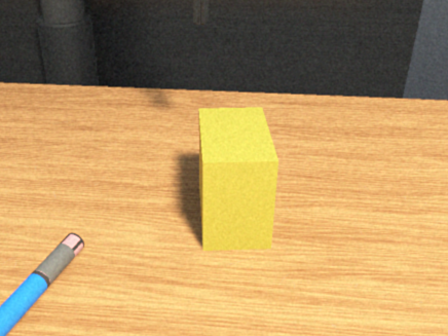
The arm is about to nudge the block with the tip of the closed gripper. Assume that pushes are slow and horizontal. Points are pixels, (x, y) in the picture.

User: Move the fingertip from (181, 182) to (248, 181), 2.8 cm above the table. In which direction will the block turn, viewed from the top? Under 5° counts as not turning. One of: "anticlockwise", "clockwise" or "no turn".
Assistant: clockwise
